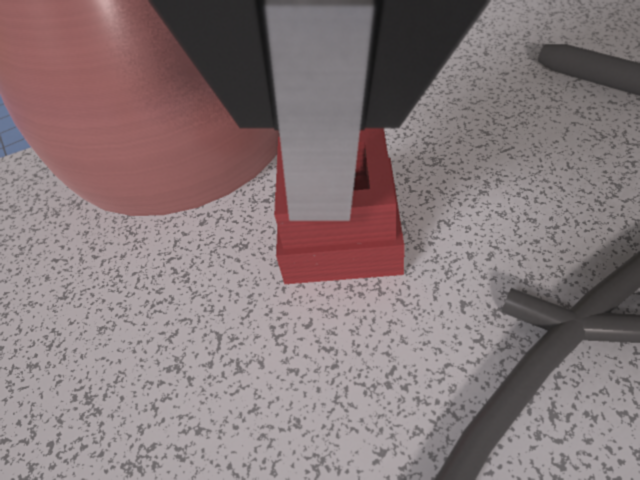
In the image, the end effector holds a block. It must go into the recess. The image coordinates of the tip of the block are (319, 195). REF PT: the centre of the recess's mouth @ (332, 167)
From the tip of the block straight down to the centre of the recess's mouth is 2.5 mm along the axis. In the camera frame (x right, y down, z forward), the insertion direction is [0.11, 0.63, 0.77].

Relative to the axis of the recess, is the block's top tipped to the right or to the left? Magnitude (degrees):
right, 5 degrees

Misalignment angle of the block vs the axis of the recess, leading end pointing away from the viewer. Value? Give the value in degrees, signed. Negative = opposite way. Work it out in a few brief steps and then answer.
If it were straight, the block would be seen about 45° from end-on
It's seen about 32° from end-on
Its top leans 45 - 32 = 13° toward the viewer, so its leading end points away from the viewer
Answer: 13

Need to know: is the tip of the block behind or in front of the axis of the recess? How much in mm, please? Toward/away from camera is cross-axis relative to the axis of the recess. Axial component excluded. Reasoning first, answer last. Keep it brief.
Leading end at (319, 195), recess at (332, 167)
Gap along the axis ≈ 2.5 mm
Pushed straight in, it lands at (320, 202)
Its miss has a component of 32.5 px toward the viewer
Scale that way ≈ 2.78 px/mm
Offset = 32.5 / 2.78 = 11.7 mm
Answer: in front, 11.7 mm
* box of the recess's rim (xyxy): [297, 141, 370, 195]
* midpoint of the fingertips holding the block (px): (319, 110)
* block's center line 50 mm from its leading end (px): (319, 22)
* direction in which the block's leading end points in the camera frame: [0.00, 0.44, 0.90]
